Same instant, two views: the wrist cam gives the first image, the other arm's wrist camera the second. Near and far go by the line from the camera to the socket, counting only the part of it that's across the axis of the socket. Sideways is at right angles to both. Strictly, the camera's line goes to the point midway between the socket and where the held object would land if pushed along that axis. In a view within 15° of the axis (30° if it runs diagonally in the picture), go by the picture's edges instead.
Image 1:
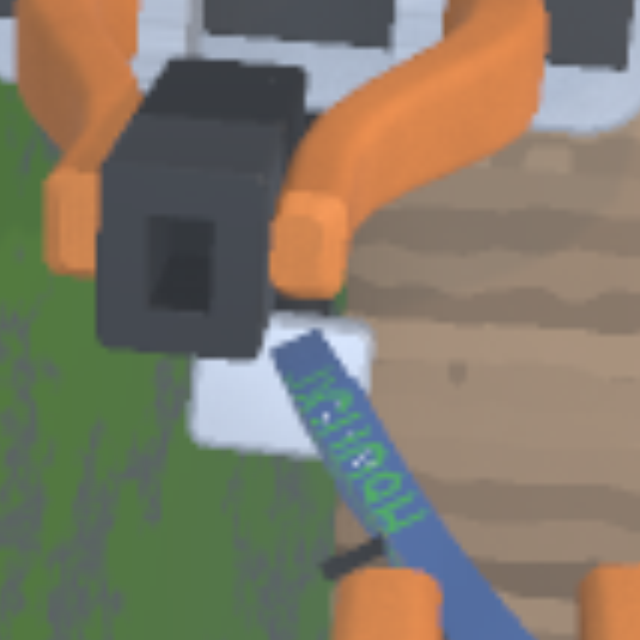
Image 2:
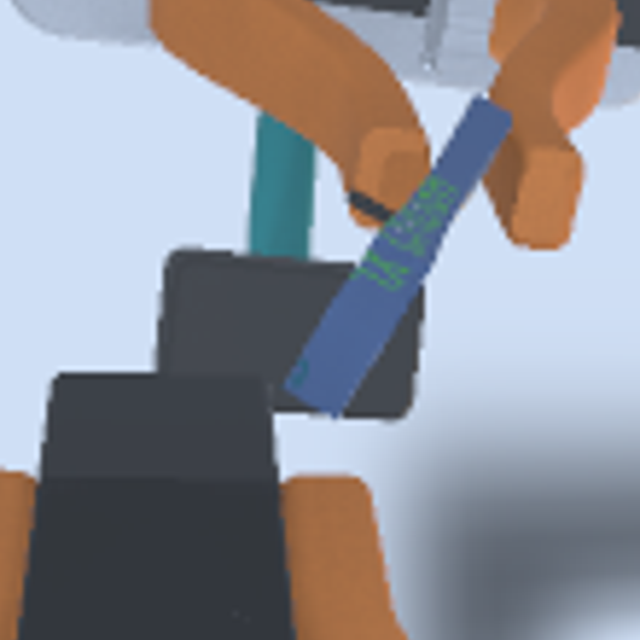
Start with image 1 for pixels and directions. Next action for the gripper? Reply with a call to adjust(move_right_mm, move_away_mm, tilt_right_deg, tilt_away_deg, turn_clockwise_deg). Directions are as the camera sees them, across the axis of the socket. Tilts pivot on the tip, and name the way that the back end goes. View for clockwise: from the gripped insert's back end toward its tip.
adjust(-15.9, -4.5, -19, 8, 24)
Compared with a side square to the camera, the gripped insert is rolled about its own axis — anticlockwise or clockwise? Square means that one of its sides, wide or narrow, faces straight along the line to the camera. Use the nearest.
Clockwise
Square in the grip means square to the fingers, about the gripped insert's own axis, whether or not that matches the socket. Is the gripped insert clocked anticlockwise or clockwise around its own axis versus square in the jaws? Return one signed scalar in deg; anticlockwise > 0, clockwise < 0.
18
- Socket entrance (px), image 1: (179, 265)
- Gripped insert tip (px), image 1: (307, 373)
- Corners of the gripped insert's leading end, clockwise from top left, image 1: (269, 350), (315, 327), (345, 396), (300, 418)
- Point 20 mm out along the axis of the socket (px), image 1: (142, 350)
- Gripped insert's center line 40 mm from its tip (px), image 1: (436, 575)
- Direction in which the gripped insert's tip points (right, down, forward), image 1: [-0.39, -0.31, 0.87]
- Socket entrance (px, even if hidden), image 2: (158, 482)
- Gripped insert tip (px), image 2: (332, 366)
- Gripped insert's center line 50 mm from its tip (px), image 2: (450, 182)
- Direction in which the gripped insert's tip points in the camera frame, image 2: [-0.33, 0.29, -0.90]
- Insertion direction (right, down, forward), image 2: [0.02, 0.36, -0.93]
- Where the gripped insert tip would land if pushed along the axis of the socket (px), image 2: (337, 397)
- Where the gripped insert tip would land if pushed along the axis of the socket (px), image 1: (312, 350)
